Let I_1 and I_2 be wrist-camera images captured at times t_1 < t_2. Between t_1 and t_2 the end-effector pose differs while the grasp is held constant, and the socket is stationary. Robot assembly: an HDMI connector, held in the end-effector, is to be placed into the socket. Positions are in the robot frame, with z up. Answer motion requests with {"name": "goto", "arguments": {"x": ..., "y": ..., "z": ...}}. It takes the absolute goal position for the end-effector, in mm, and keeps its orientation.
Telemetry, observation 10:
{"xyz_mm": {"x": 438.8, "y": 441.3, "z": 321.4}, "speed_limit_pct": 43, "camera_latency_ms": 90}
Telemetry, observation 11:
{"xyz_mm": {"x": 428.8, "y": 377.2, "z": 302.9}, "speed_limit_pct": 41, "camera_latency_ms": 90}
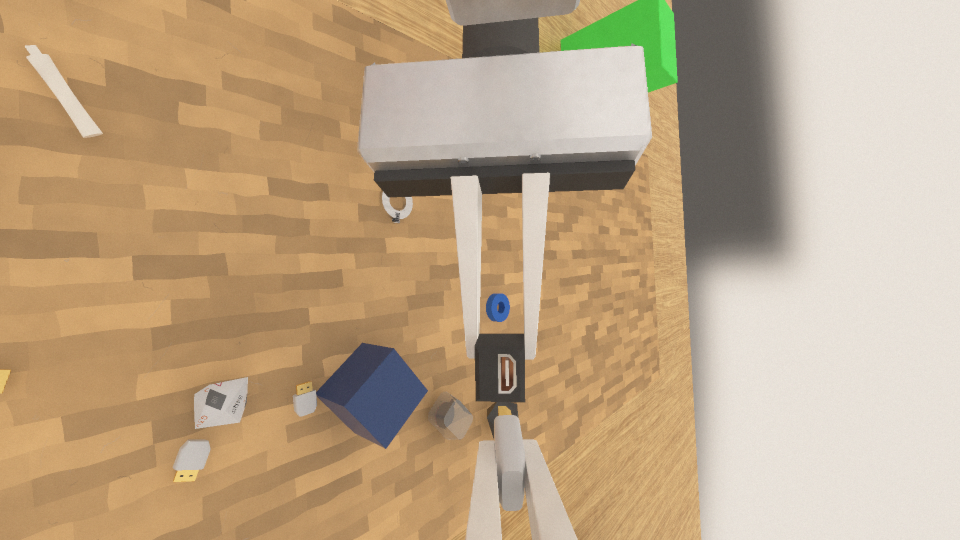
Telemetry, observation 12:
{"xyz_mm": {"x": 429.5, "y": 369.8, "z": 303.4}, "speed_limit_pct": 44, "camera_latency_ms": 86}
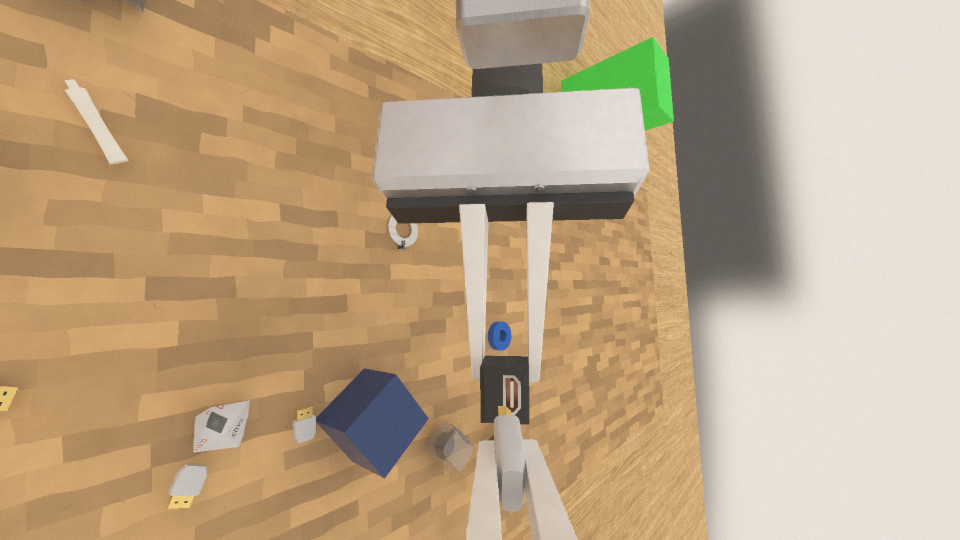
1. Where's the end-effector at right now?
{"x": 429.5, "y": 369.8, "z": 303.4}

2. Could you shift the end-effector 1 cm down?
{"name": "goto", "arguments": {"x": 429.5, "y": 369.8, "z": 293.4}}
